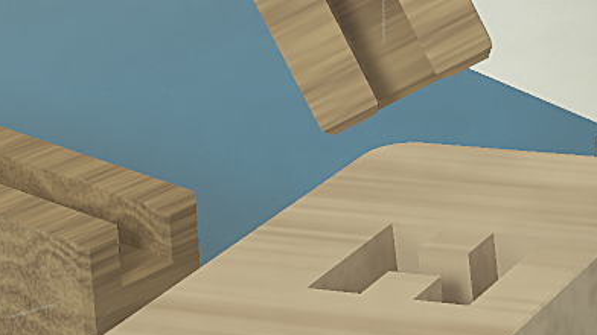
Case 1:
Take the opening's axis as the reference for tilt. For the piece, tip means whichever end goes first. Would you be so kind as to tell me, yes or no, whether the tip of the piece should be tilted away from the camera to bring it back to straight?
Yes
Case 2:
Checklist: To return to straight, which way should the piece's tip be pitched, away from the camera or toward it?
The tip should be pitched 15° away from the camera.
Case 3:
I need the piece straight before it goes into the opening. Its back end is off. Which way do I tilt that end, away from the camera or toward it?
Toward the camera.
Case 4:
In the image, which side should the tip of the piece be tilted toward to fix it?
Left
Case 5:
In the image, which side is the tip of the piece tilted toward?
Right
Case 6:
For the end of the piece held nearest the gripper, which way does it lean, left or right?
left
